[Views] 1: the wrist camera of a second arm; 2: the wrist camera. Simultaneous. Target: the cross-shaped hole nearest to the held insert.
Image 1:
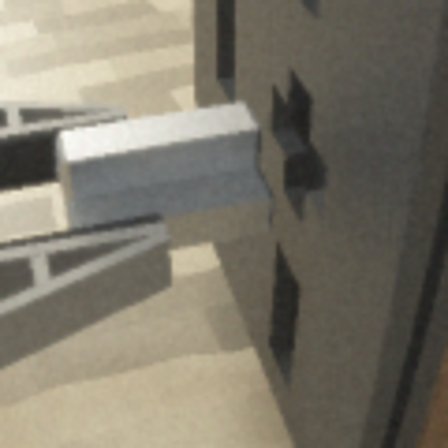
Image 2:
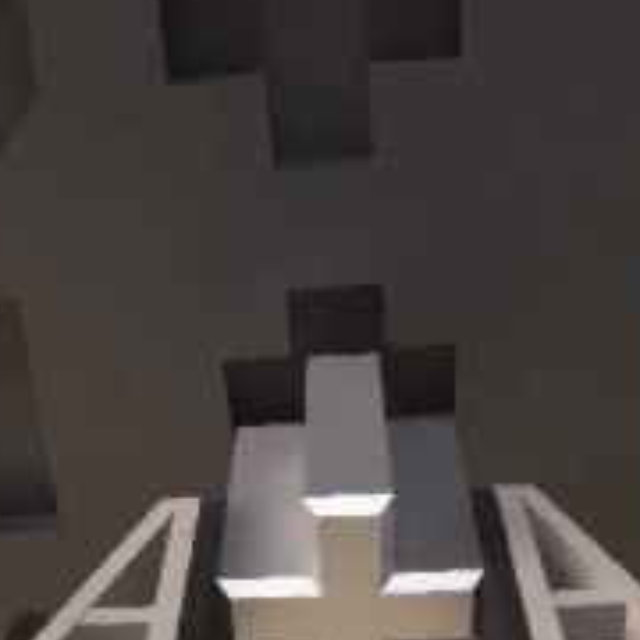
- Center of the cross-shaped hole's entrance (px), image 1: (296, 148)
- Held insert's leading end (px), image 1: (254, 169)
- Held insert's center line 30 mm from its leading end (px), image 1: (73, 201)
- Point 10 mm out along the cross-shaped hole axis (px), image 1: (238, 157)
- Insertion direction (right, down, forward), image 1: [0.98, -0.18, 0.12]
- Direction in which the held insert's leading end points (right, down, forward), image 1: [0.98, -0.18, 0.12]
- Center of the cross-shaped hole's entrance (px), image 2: (342, 394)
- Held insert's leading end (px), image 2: (345, 448)
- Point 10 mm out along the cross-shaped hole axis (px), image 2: (344, 435)
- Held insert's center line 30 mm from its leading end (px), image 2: (352, 609)
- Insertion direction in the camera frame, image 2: [-0.03, -0.44, 0.90]
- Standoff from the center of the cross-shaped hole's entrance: 7.3 mm
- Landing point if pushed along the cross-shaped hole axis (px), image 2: (344, 418)
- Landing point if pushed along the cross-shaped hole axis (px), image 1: (295, 162)

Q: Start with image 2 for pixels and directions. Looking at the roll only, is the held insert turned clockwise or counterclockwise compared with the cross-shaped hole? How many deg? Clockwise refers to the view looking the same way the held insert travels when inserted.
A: Clockwise, 2°

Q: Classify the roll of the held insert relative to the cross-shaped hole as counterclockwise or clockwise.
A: Clockwise

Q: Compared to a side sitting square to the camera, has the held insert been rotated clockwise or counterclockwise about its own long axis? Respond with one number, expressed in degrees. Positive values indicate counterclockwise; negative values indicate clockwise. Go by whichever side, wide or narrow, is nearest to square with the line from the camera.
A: 0

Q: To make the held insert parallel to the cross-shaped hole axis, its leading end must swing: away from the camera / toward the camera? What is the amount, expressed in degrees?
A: 0°

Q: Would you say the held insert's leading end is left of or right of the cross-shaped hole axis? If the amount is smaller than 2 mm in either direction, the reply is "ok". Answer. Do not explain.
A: ok

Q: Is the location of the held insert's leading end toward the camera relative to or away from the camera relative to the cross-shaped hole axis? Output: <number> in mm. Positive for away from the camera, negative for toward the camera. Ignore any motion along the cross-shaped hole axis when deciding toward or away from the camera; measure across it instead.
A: 3.0

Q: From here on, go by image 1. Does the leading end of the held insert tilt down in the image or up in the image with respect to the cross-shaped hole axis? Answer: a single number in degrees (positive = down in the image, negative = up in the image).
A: 0
